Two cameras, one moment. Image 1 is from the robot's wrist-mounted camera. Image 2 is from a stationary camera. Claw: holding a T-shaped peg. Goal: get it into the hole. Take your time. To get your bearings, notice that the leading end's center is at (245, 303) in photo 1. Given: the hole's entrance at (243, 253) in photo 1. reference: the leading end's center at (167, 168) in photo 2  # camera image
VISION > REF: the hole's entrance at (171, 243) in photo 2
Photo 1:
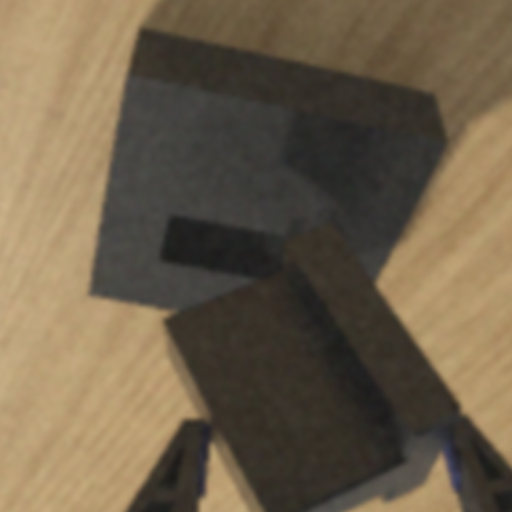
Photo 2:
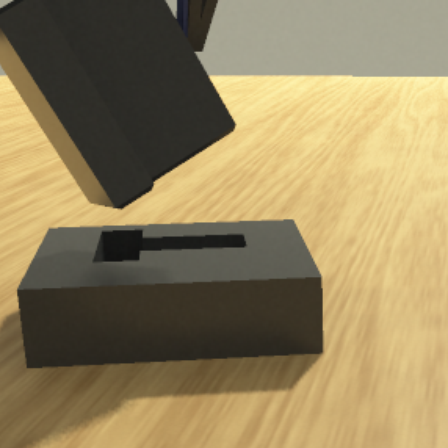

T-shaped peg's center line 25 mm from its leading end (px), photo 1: (295, 389)
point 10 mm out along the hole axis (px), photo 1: (242, 282)
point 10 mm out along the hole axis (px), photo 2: (169, 207)
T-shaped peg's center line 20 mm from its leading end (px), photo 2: (127, 102)
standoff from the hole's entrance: 21.4 mm
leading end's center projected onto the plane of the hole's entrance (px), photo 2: (173, 247)
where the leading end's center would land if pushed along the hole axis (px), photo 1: (247, 238)

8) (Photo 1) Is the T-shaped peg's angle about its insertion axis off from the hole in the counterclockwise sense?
Yes.

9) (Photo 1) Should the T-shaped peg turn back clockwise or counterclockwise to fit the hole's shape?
clockwise

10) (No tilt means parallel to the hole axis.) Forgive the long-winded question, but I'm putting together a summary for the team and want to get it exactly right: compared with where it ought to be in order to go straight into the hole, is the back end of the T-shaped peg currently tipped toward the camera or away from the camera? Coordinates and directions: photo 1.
Away

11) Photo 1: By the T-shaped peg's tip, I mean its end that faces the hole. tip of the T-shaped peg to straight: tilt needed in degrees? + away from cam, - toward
+7°

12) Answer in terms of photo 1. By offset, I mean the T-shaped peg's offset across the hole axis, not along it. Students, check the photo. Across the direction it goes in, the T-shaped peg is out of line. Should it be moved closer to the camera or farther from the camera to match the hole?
Farther

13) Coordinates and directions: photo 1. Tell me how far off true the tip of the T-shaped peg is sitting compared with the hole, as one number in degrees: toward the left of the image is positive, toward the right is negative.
27°

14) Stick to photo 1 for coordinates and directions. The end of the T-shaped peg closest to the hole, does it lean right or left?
It leans left.
